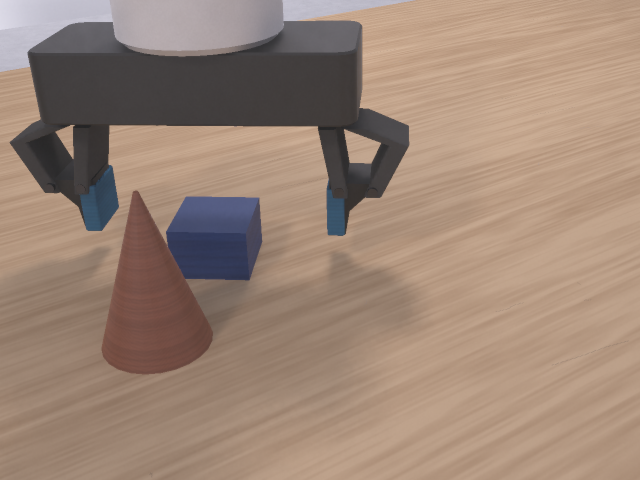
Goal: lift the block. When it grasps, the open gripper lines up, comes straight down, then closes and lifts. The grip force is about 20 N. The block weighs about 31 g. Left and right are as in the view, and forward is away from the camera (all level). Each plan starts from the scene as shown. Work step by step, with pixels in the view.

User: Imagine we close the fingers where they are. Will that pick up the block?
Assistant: Open fingertips: (111, 218) and (329, 222)
Their height above the table: 1.7 cm
Way in: clear.
The fingers overlap it by 0.8 cm from their tips.
Width at the pads: 3.6 cm
Once gripped, the pads press on it head-on.
Weight: about 31 g
Center of mass: (216, 236), 1.0 cm horizontally from the middle of where it's gripped
The pads can hold that.
Answer: Yes.

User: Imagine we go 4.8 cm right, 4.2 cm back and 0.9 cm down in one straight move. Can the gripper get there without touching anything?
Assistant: Path of the gripper's tip: (219, 220) to (318, 278)
Height above the table: 1.7 cm to 0.8 cm
After 4.6 cm, a finger hits the block at (174, 218).
Answer: No.

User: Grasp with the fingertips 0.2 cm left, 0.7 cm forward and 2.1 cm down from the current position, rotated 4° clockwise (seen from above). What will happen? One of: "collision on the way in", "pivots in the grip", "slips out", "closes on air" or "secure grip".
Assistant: Open fingertips: (120, 246) and (326, 257)
Their height above the table: -0.5 cm
Way in: a finger hits the table at (114, 226).
Answer: collision on the way in

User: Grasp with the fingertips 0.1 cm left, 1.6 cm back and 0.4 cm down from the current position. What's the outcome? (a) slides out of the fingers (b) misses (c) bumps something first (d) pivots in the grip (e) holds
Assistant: Open fingertips: (102, 240) and (327, 245)
Their height above the table: 1.3 cm
Way in: clear.
The fingers overlap it by 1.2 cm from their tips.
Width at the pads: 3.6 cm
Once gripped, the pads press on it head-on.
Weight: about 31 g
Center of mass: (216, 236), 1.0 cm horizontally from the middle of where it's gripped
The pads can hold that.
Answer: e

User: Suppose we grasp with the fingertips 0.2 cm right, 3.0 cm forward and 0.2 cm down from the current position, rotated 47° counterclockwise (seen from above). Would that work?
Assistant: Open fingertips: (139, 232) and (308, 170)
Their height above the table: 1.4 cm
Way in: clear.
The fingers overlap it by 1.0 cm from their tips.
They meet a corner or a slope.
That's too steep for friction to hold.
Answer: No

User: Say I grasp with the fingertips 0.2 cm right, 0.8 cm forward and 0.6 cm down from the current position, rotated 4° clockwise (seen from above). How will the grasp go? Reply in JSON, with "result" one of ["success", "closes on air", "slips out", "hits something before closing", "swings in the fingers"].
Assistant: Open fingertips: (123, 218) and (333, 228)
Their height above the table: 1.1 cm
Way in: clear.
The fingers overlap it by 1.4 cm from their tips.
Width at the pads: 3.6 cm
Once gripped, the pads press on it head-on.
Weight: about 31 g
Center of mass: (216, 236), 1.4 cm horizontally from the middle of where it's gripped
The pads can hold that.
Answer: {"result": "success"}

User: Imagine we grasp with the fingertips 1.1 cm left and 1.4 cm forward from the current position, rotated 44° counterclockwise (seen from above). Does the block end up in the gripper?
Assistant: Open fingertips: (99, 242) and (286, 179)
Their height above the table: 1.7 cm
Way in: clear.
The fingers overlap it by 0.8 cm from their tips.
They meet a corner or a slope.
That's too steep for friction to hold.
Answer: No
